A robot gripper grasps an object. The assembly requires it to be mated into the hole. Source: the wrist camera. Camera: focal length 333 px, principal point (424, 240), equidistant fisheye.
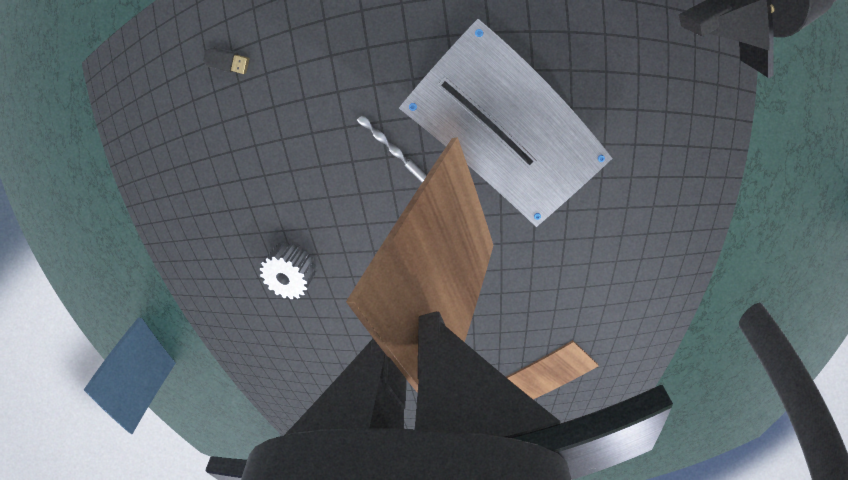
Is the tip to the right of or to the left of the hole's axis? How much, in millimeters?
15.4 mm left
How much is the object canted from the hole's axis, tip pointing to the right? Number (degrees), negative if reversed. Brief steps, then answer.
Tip at (475, 196)
50 mm back along its center line: (447, 265)
If it were straight, that would be at (480, 252)
The difference has a component of 36.2 px to the left
At about 2.6 px/mm, that's 36.2 / 2.6 = 13.9 mm
Its rear end leans asin(13.9 / 50) = 16° that way, so its tip points to the right
Answer: 16
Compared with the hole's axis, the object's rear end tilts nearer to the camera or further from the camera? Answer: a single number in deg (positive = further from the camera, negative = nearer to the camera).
6
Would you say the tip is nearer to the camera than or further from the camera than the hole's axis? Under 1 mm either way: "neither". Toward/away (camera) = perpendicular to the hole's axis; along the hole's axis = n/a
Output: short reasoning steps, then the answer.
Tip at (475, 196), hole at (489, 123)
Gap along the axis ≈ 23.1 mm
Pushed straight in, it lands at (473, 179)
Its miss has a component of 51.0 px further from the camera
Scale that way ≈ 1.74 px/mm
Offset = 51.0 / 1.74 = 29.3 mm
Answer: Further
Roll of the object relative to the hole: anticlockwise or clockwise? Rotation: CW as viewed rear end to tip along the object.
Clockwise
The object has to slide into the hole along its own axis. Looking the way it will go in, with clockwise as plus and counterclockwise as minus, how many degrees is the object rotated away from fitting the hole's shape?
+31°
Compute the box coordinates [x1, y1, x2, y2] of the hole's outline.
[440, 80, 533, 165]
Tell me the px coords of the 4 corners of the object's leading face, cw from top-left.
(451, 138), (457, 136), (493, 245), (488, 245)
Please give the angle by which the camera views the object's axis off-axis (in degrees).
35
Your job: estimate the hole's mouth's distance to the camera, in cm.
18.1 cm
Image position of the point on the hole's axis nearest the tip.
(494, 134)
